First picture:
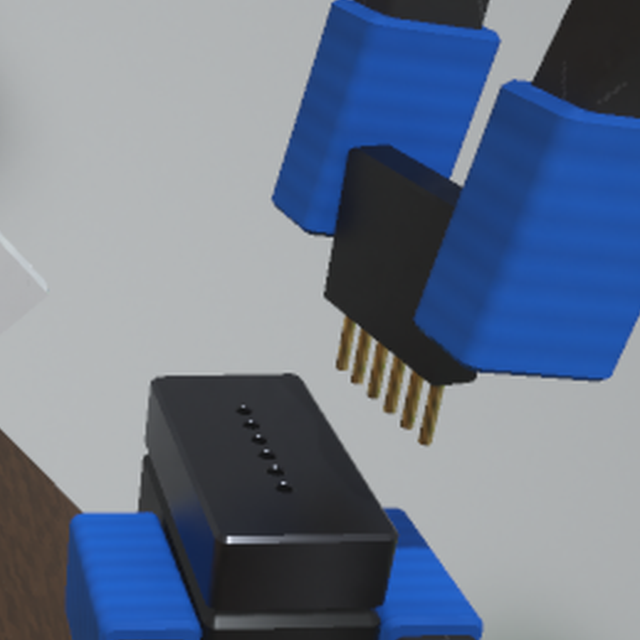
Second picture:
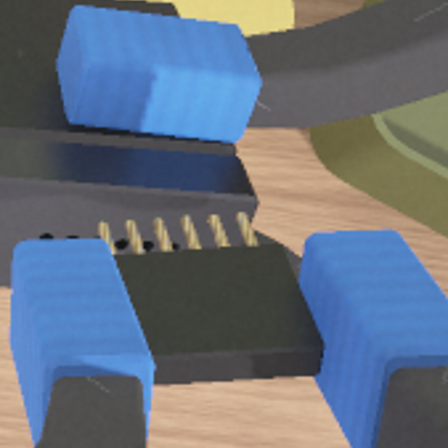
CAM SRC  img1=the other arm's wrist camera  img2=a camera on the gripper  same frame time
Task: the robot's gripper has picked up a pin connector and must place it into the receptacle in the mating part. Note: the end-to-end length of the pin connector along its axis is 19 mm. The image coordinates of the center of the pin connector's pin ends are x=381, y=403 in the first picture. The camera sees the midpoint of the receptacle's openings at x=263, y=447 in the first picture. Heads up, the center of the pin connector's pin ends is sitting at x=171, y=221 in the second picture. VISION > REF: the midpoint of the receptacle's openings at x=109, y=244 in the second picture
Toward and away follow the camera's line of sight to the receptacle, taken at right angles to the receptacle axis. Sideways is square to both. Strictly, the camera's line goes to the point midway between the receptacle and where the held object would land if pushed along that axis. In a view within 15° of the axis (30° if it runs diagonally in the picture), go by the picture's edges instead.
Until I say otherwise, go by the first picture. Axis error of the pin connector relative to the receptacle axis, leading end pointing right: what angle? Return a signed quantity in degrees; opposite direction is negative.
-0.5
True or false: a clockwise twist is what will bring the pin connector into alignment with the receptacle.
True
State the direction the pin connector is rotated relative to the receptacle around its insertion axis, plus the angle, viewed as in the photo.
counterclockwise, 10.9°
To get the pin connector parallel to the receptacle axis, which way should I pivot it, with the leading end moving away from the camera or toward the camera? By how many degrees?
away, 0.4°
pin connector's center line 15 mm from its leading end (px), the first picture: x=416, y=230
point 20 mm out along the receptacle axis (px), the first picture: x=295, y=227
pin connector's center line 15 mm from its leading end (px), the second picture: x=210, y=333
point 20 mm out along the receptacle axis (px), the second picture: x=151, y=393
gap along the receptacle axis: 5.7 mm
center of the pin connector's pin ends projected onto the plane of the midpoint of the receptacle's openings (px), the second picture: x=158, y=183
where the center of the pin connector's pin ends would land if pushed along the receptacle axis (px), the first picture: x=369, y=462
